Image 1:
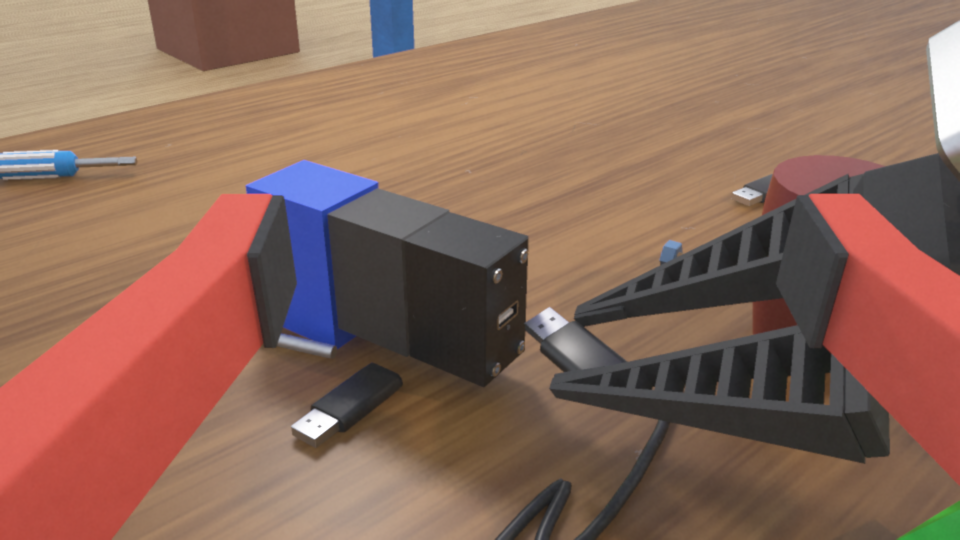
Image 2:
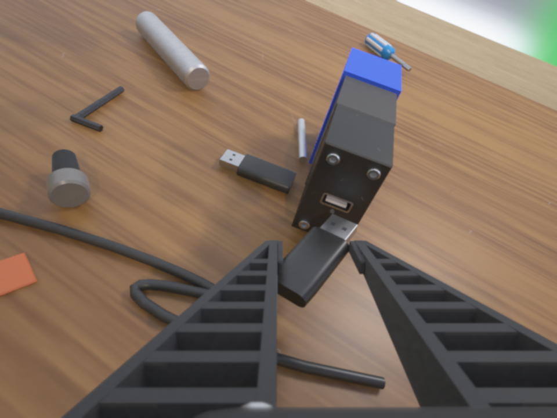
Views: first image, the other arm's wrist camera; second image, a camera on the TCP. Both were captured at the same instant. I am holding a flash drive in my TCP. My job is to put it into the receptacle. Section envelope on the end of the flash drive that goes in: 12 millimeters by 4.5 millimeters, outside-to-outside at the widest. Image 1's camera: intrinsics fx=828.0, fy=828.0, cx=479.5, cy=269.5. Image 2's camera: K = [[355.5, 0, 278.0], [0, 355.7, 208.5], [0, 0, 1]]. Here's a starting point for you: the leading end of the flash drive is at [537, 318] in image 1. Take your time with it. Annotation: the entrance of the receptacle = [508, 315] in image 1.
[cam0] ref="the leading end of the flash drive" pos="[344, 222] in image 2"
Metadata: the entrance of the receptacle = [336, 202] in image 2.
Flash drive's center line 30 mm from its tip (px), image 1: [592, 364]
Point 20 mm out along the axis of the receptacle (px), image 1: [555, 332]
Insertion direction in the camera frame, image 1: [-0.83, -0.28, 0.49]
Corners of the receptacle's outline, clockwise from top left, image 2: [325, 193], [351, 203], [347, 211], [321, 201]
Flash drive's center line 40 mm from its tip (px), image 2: [291, 284]
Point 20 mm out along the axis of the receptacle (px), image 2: [329, 233]
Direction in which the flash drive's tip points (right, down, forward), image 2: [0.59, -0.52, 0.62]
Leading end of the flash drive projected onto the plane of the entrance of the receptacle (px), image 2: [347, 209]
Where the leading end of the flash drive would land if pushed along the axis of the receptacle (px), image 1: [515, 311]
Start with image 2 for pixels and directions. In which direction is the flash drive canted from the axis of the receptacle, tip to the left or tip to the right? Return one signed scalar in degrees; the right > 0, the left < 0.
+21
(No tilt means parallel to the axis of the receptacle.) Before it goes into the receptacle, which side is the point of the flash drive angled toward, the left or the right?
It's angled toward the right.
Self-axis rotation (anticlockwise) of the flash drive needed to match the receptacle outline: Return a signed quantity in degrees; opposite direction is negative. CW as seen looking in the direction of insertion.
-15
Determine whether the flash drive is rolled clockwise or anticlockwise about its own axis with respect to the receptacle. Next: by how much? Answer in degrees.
Anticlockwise, 15°
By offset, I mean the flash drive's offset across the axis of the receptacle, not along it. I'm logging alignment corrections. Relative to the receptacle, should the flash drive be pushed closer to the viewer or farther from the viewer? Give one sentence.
It should be pushed closer to the viewer.
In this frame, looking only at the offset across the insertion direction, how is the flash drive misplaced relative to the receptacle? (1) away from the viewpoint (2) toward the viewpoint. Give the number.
1
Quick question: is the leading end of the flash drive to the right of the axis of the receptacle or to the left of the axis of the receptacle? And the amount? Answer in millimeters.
Right, 5.1 mm
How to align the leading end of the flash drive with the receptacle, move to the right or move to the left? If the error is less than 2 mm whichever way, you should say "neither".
Left
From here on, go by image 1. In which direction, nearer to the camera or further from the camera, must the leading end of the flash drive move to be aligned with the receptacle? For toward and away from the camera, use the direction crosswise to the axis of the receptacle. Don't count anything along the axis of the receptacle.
Nearer
